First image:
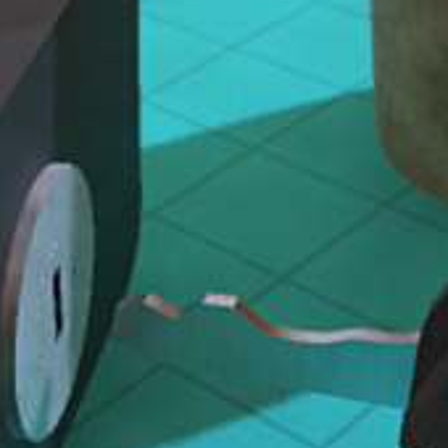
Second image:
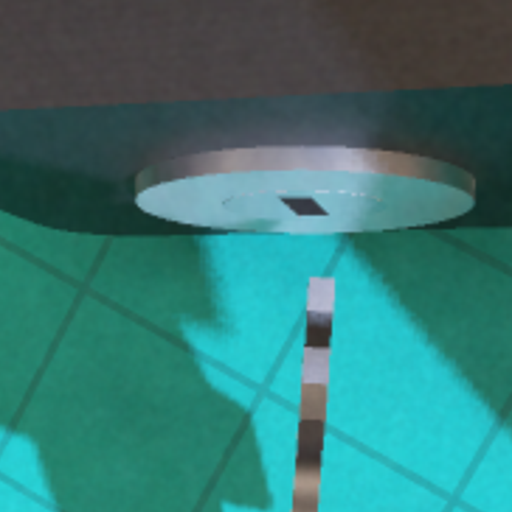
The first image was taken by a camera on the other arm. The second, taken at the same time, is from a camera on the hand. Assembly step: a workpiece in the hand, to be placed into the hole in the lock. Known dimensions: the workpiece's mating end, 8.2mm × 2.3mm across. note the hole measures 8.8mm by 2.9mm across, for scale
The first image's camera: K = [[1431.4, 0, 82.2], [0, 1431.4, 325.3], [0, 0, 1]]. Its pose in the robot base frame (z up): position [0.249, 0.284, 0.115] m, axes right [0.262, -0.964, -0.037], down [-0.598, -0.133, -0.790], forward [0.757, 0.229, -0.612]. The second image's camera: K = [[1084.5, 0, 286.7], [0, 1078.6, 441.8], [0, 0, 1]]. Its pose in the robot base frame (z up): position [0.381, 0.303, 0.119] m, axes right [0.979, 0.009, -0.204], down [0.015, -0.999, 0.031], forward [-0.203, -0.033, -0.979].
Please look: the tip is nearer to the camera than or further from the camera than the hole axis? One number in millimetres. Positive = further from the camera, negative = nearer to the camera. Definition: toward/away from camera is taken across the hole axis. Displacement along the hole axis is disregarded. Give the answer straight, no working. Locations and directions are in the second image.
1.1
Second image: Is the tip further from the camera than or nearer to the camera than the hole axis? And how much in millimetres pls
Further, 1.1 mm
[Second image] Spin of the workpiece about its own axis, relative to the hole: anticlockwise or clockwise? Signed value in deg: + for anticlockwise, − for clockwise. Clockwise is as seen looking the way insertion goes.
-11.5
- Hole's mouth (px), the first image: [57, 304]
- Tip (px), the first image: [118, 314]
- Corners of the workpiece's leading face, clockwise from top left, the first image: [122, 299], [121, 320], [114, 329], [115, 308]
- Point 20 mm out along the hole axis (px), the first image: [246, 329]
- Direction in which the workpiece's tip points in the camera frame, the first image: [-0.94, -0.18, 0.27]
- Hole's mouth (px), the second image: [304, 206]
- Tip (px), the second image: [322, 279]
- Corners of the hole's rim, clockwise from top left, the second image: [277, 197], [311, 196], [329, 214], [298, 215]
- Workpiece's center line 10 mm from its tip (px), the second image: [313, 392]
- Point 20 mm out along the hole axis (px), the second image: [302, 435]
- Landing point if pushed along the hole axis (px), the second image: [322, 208]
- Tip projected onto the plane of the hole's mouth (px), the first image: [61, 306]
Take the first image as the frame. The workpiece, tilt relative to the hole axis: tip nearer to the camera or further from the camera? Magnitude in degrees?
Further, 2.7°
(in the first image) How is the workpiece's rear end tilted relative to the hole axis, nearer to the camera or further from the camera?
Nearer
